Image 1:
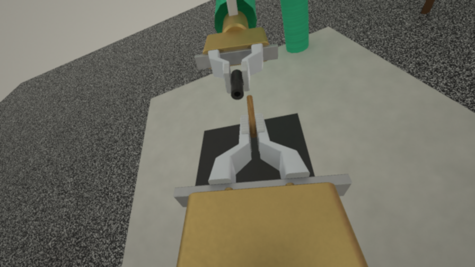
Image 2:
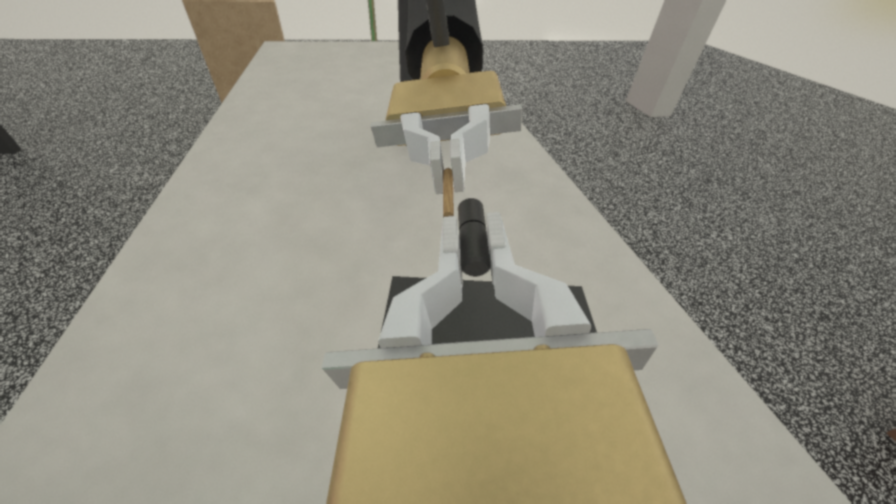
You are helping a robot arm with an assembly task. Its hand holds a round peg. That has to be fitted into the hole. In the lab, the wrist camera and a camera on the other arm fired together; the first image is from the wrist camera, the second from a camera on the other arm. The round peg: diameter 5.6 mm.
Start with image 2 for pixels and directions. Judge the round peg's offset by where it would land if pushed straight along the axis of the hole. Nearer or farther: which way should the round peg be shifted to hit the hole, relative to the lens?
Nearer
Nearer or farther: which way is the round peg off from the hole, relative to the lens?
Farther
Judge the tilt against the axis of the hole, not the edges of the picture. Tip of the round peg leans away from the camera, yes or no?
No
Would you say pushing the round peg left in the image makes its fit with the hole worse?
Yes
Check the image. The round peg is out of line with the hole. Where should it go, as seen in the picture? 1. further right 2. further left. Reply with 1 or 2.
1
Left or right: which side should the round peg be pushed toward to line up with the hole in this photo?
right
